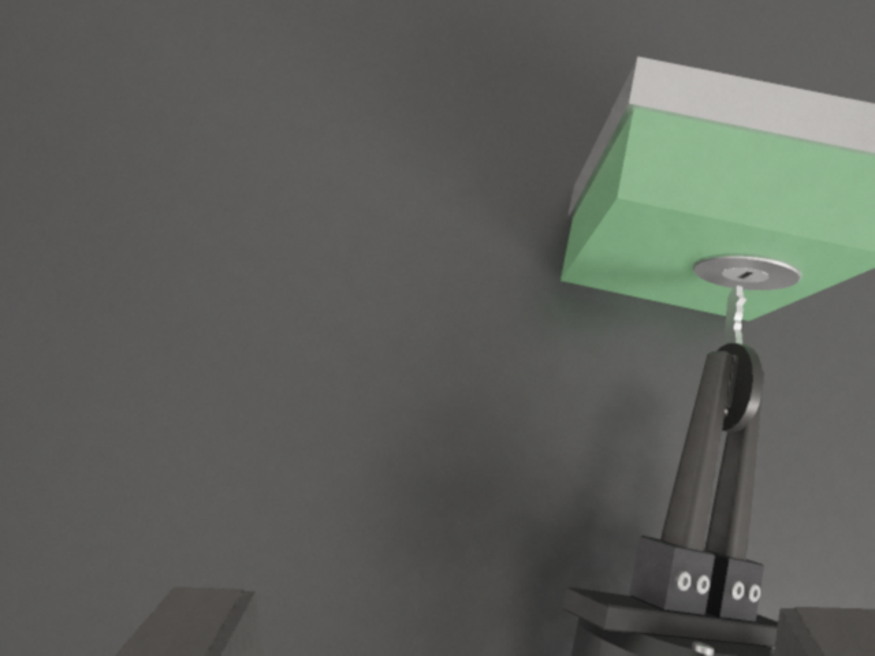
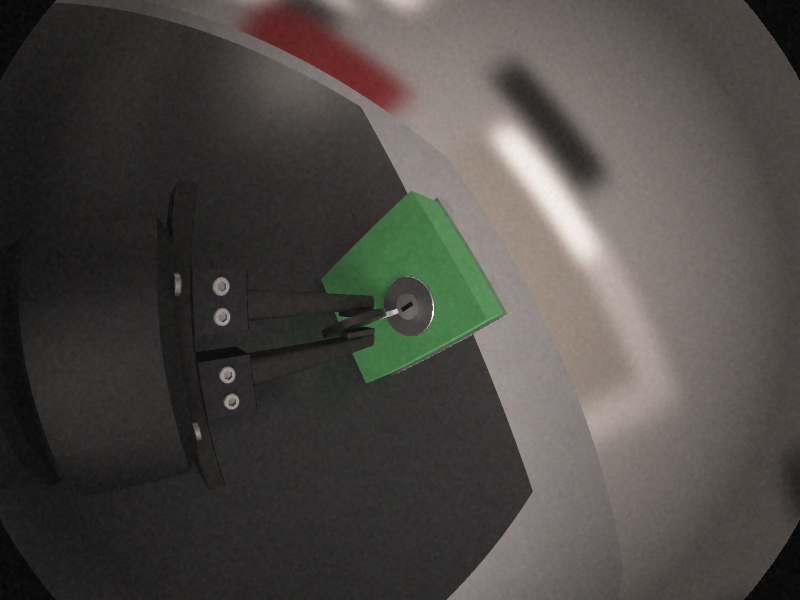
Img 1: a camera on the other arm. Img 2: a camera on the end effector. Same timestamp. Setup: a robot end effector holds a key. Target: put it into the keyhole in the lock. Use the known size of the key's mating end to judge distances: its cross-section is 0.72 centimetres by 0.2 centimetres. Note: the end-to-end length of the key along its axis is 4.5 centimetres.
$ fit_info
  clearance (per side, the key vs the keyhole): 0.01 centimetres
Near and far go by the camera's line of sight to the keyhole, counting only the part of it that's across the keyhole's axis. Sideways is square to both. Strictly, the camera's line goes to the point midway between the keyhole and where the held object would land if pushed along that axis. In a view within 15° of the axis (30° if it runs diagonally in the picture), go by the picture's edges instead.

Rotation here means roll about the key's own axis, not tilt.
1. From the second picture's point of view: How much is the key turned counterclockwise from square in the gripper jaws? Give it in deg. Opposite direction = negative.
24
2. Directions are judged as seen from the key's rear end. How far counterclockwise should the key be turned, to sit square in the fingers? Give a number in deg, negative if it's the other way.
-24
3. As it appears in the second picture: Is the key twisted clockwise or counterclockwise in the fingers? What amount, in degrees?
Counterclockwise, 24°
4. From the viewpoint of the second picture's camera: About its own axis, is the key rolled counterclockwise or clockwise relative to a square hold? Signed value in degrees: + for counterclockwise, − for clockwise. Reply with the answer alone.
24
